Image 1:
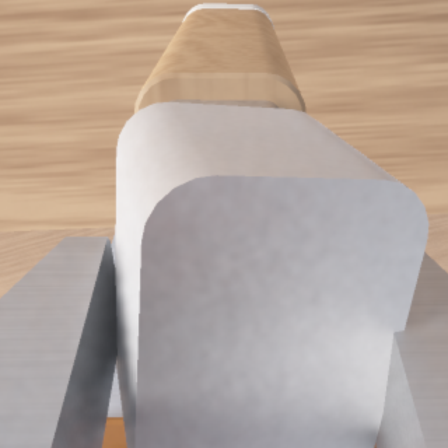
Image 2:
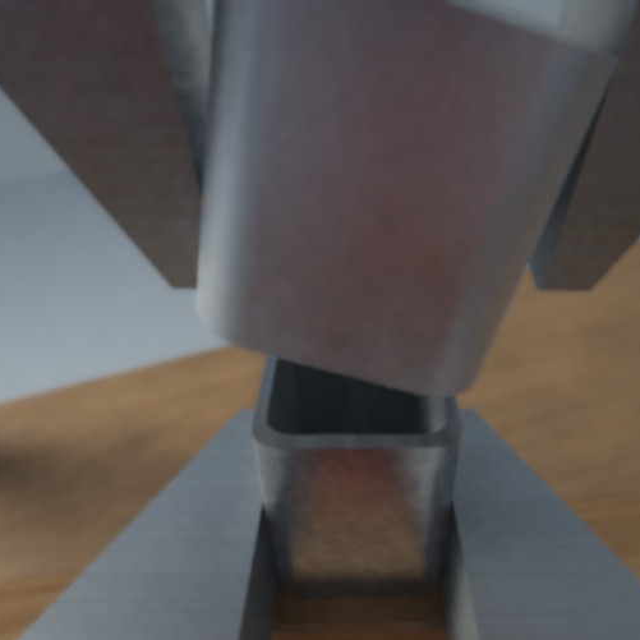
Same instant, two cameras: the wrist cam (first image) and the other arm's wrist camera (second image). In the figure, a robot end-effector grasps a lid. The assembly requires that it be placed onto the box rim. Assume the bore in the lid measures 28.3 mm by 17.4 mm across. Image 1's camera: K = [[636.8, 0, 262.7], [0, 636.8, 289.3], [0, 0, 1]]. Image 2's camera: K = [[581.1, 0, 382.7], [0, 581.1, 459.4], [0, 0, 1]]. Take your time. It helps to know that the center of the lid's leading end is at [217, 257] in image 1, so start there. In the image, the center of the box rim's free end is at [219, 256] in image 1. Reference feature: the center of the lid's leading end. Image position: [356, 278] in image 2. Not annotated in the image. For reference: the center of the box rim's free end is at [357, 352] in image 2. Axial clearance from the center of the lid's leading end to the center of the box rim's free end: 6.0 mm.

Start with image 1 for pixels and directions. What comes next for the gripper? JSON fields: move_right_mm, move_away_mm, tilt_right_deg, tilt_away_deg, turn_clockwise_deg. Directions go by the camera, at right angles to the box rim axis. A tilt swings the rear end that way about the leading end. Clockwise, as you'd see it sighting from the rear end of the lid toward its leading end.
{"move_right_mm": 0.2, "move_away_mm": 2.8, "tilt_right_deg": -13, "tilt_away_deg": 1, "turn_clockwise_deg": -6}
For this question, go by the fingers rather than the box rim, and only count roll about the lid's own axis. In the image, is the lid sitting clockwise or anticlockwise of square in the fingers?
clockwise
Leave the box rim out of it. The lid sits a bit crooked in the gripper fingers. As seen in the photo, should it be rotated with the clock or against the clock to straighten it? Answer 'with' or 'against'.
against
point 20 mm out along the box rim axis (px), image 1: [214, 352]
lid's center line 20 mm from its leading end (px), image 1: [268, 361]
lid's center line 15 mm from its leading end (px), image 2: [401, 93]
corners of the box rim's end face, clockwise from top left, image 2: [281, 286], [431, 286], [466, 447], [247, 448]
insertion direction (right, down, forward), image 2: [-0.02, 0.74, 0.67]
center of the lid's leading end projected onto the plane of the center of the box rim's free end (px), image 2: [357, 336]
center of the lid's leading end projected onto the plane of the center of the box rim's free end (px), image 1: [218, 234]
